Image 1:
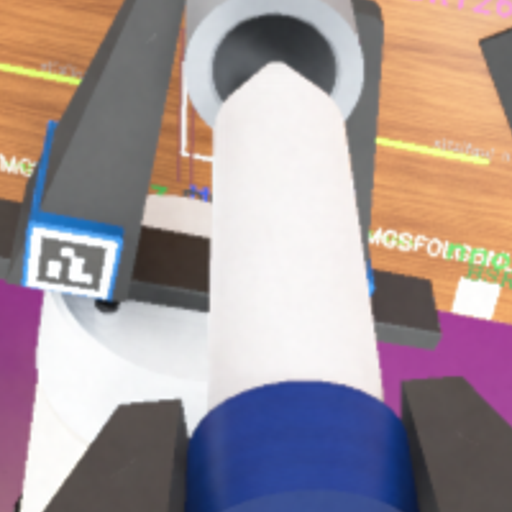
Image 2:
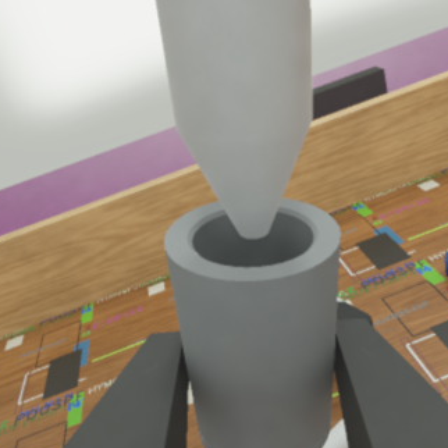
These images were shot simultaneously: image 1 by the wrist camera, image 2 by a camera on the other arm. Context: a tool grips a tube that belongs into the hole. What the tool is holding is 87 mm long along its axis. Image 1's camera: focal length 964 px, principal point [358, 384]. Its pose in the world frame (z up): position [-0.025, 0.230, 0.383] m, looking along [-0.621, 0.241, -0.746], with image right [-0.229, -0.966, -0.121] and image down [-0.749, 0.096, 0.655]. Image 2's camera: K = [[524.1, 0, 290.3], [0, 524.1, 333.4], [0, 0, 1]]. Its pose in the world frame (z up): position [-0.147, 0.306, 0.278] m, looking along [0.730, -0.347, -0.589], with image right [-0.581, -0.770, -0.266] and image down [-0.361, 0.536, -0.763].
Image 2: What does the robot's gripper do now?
It's lined up and straight, so guide it straight in.
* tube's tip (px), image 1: [276, 76]
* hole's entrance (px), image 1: [275, 75]
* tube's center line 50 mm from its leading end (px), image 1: [289, 294]
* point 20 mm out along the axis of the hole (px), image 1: [282, 151]
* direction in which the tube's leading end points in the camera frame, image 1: [-0.09, -0.73, 0.68]
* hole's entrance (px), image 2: [252, 233]
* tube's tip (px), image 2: [254, 231]
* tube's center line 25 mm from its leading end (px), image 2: [238, 53]
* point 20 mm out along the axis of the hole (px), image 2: [244, 97]
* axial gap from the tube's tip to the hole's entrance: 0.2 mm
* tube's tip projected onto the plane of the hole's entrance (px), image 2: [254, 232]
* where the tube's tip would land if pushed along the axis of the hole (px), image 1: [276, 75]
